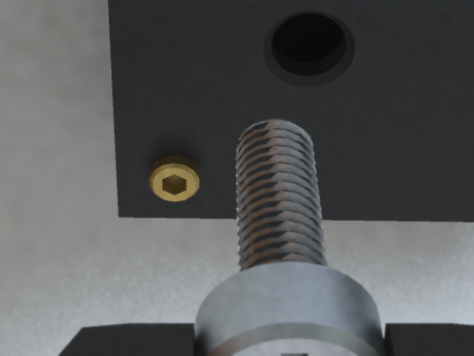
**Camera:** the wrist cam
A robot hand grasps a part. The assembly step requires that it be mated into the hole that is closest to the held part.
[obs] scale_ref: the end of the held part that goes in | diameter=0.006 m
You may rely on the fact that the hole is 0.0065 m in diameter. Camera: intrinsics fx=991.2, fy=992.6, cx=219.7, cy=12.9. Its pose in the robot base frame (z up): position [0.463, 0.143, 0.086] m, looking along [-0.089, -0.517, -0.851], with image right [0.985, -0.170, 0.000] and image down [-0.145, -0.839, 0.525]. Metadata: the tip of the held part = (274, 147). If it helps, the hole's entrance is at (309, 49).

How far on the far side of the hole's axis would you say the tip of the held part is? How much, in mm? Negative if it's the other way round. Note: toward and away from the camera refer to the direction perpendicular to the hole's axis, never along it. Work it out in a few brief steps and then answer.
Leading end at (274, 147), hole at (309, 49)
Gap along the axis ≈ 12.1 mm
Pushed straight in, it lands at (267, 58)
Its miss has a component of 4.0 px farther from the camera
Scale that way ≈ 9.57 px/mm
Offset = 4.0 / 9.57 = 0.4 mm
=> +0.4

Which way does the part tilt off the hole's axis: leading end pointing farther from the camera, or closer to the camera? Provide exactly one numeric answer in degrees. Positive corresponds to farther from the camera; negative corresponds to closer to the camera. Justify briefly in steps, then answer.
If it were straight, the part would be seen about 39° from end-on
It's seen about 39° from end-on
Its back end leans 39 - 39 = 0°
=> 0

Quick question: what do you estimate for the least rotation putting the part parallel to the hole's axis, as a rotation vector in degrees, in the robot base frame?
[0, 0, 0]

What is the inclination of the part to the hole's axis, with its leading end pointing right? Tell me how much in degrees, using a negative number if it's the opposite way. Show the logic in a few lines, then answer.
Leading end at (274, 147)
10 mm back along its center line: (281, 241)
If it were straight, that would be at (281, 241)
The difference has a component of 0.0 px right
At about 14.74 px/mm, that's 0.0 / 14.74 = 0.0 mm
Its back end leans asin(0.0 / 10) = 0° that way
=> 0

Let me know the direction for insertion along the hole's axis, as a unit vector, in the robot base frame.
[0.00, 0.00, -1.00]

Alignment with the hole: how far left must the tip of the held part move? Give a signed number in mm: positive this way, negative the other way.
-3.6

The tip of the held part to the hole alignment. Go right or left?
right

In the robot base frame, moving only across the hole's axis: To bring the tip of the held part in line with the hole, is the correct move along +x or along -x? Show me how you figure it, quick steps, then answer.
Move right ≈ 3.6 mm, along [1.00, -0.05, 0.00]
Move farther from the camera ≈ -0.4 mm, along [-0.05, -1.00, 0.00]
x: 3.6 × 1.0 + -0.4 × -0.05 = 3.6 mm
=> +x
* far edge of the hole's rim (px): (312, 80)
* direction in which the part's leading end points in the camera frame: [0.00, -0.52, 0.85]
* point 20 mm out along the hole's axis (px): (331, 210)
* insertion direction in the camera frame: [0.00, -0.52, 0.85]
